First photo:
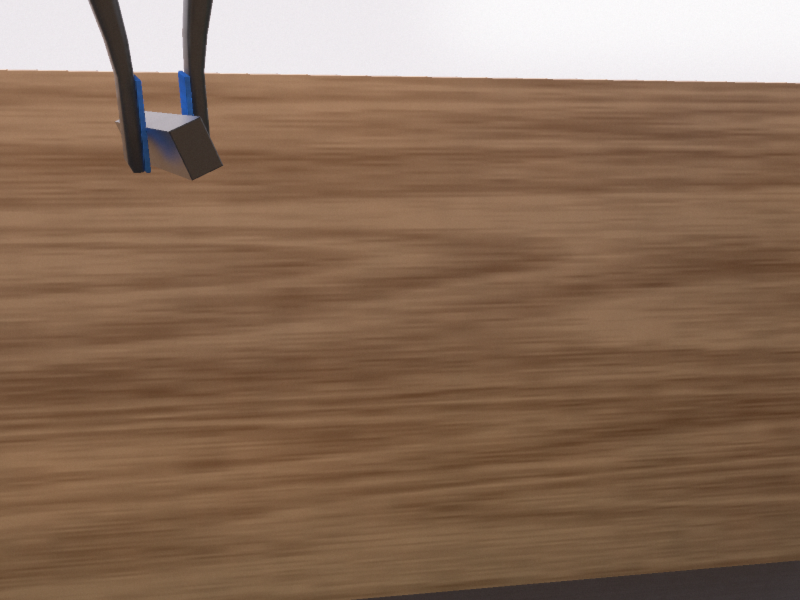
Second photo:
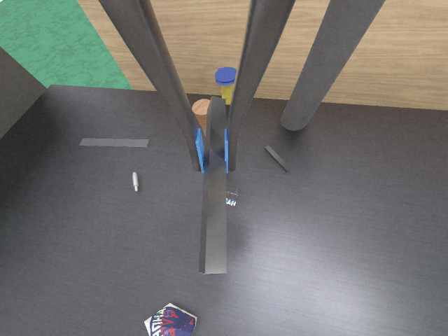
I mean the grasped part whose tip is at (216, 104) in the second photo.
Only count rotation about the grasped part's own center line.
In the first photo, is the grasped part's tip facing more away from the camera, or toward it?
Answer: toward

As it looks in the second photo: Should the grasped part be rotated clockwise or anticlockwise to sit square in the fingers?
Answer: anticlockwise
